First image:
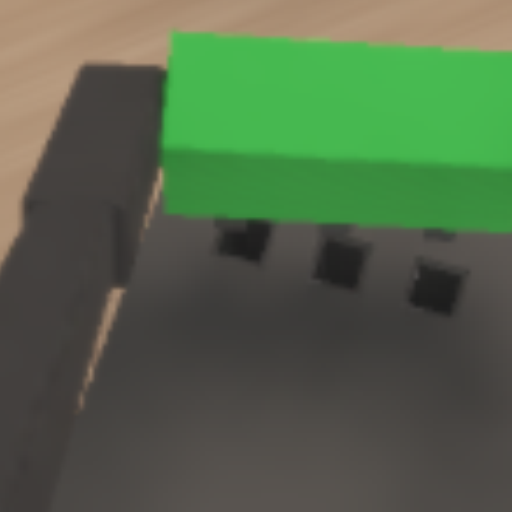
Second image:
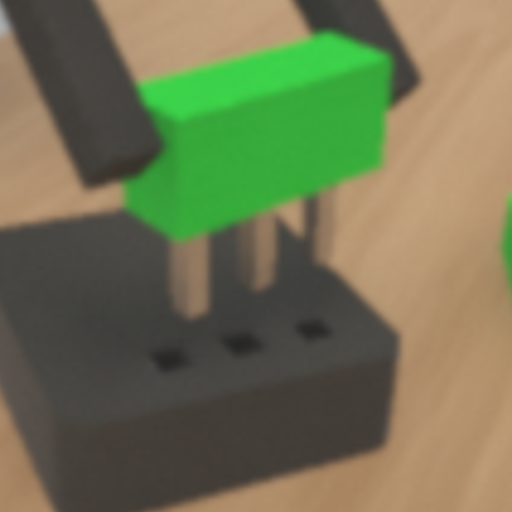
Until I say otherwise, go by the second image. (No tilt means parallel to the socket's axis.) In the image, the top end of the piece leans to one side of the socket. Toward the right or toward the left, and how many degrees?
Toward the left, 2.3°

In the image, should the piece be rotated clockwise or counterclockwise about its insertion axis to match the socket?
clockwise

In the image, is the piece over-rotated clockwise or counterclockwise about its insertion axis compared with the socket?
counterclockwise

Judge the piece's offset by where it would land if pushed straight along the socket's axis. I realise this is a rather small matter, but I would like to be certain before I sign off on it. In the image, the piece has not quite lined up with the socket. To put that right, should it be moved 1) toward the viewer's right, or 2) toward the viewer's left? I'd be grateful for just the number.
2

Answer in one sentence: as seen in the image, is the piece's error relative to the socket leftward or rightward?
Its error is rightward.

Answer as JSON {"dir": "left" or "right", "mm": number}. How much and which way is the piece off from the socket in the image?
{"dir": "right", "mm": 1.2}
